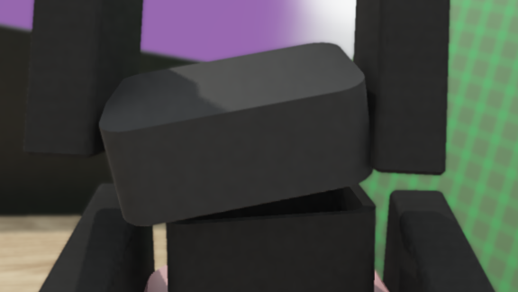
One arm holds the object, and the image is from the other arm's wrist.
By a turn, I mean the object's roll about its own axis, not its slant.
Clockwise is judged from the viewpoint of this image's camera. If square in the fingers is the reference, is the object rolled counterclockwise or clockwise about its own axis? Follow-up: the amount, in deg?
8.9° counterclockwise
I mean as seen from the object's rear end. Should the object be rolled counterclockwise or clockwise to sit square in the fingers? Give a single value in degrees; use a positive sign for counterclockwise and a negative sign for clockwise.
-8.9
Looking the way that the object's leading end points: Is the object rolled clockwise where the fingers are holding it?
no
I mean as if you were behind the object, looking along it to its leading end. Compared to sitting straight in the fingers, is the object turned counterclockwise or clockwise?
counterclockwise
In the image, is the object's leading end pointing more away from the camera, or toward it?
away
